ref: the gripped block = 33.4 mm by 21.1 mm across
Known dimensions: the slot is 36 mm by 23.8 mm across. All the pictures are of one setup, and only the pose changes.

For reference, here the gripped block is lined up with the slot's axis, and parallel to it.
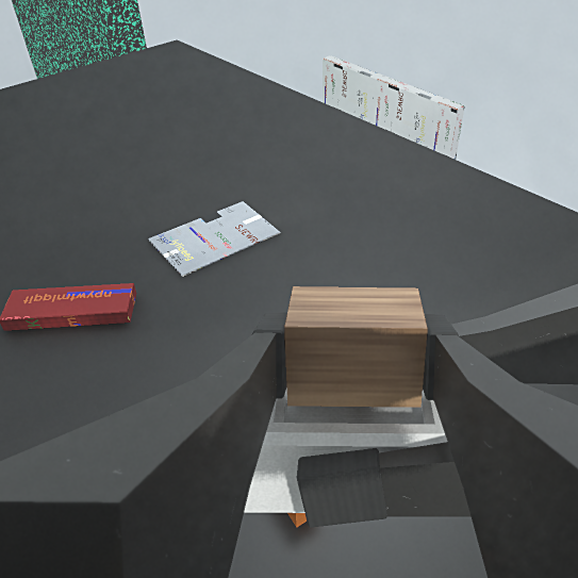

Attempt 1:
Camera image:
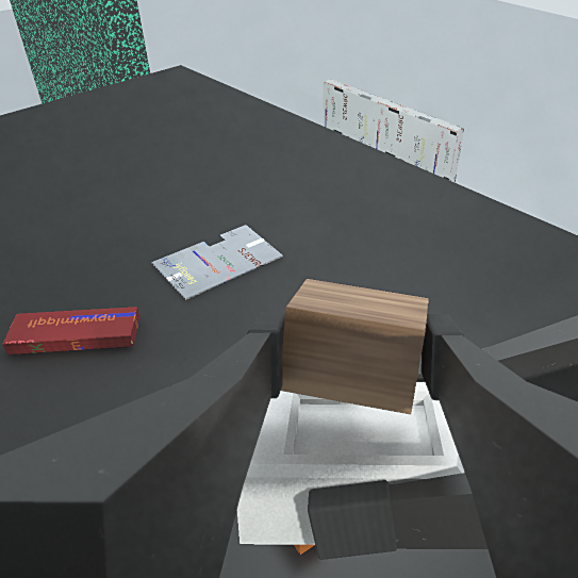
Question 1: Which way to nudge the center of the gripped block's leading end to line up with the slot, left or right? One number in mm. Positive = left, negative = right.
-3

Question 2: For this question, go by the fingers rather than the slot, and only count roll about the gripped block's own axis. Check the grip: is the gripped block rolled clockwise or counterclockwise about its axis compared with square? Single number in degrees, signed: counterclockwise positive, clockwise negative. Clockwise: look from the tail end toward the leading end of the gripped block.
-9.4

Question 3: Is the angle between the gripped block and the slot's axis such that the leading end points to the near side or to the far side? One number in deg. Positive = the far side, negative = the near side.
-4.1

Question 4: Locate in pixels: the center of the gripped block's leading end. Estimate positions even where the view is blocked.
[351, 382]

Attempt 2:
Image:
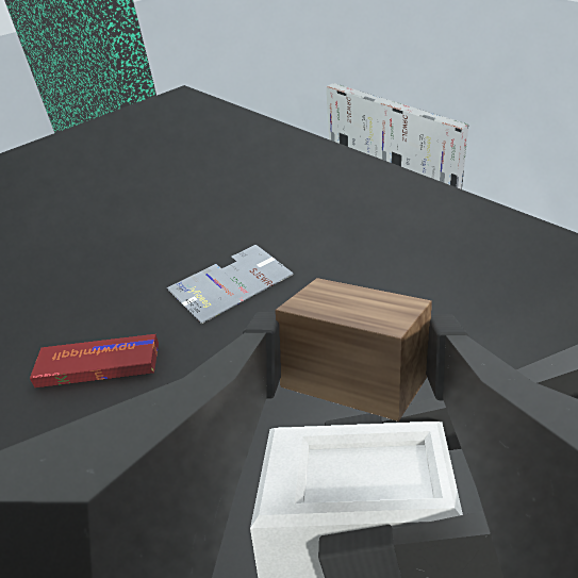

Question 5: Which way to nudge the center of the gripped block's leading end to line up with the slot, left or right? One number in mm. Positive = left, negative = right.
-2

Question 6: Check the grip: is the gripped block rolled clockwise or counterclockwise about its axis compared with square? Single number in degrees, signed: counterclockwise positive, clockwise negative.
-26.0

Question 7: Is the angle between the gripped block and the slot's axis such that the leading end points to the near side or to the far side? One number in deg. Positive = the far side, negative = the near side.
0.1

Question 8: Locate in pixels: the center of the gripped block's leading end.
[355, 382]

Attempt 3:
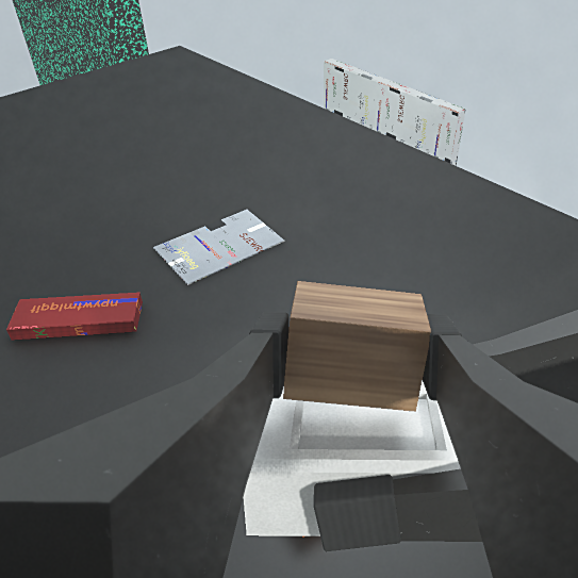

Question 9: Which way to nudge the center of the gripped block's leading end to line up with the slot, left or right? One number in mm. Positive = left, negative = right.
-5

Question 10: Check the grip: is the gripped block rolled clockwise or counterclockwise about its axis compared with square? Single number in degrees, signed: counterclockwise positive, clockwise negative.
0.1

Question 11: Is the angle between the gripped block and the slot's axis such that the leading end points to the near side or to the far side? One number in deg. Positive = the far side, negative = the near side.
-2.3

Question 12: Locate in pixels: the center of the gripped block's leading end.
[349, 382]

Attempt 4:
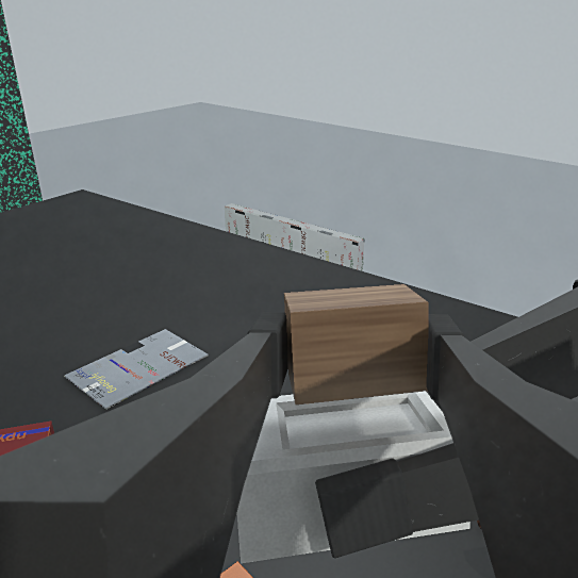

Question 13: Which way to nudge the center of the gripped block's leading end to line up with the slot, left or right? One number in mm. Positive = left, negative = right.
0

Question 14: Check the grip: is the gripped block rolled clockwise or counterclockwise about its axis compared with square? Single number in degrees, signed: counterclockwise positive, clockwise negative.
10.3

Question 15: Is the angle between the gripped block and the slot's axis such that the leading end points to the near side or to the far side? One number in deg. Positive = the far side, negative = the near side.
0.0

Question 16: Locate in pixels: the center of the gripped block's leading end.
[355, 382]

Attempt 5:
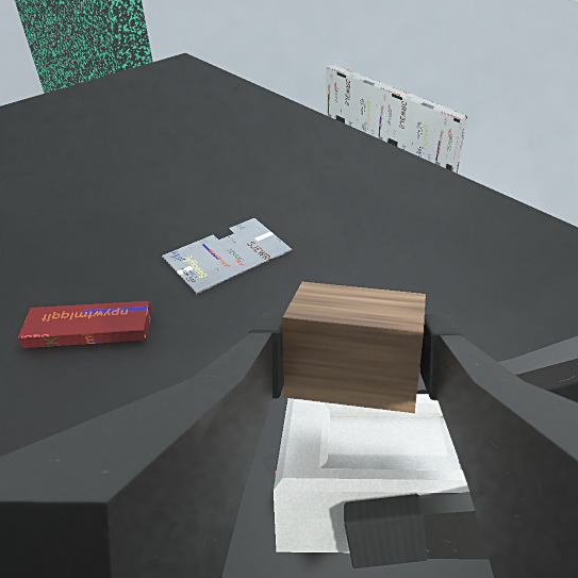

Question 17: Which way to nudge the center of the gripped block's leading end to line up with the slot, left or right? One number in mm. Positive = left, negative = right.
-11

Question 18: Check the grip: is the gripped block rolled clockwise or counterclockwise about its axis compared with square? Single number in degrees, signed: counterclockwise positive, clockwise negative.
-8.2

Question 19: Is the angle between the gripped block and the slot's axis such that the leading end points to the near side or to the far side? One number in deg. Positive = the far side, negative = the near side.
-1.5

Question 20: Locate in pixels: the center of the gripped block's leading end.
[353, 382]

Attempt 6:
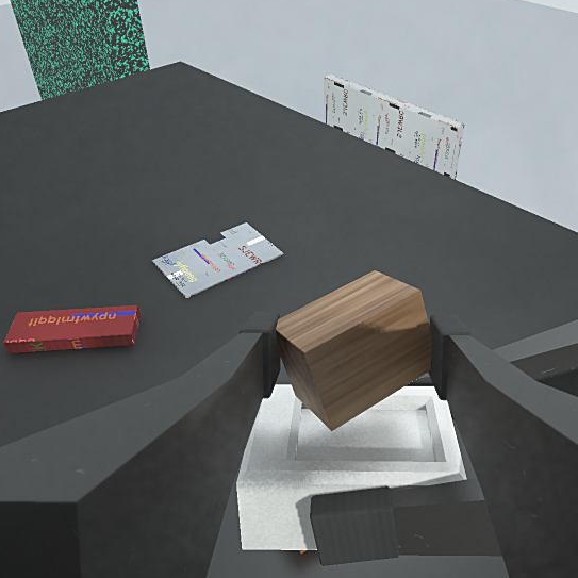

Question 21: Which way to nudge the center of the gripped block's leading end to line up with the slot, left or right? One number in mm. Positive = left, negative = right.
0

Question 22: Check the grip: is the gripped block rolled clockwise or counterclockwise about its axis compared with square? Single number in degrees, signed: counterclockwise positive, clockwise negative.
31.0

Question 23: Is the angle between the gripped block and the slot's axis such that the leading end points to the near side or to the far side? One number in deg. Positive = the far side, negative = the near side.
1.4

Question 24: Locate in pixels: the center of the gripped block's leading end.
[366, 381]

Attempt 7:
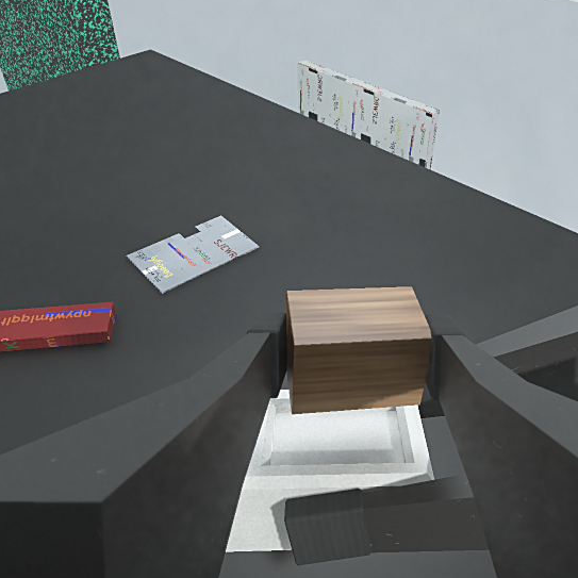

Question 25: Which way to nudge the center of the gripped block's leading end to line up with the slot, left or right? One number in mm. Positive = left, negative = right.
3

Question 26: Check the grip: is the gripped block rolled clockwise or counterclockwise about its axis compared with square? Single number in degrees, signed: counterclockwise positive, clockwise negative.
10.0

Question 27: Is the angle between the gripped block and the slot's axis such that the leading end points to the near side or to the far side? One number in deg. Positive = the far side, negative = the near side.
9.0

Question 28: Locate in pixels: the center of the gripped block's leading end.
[350, 380]
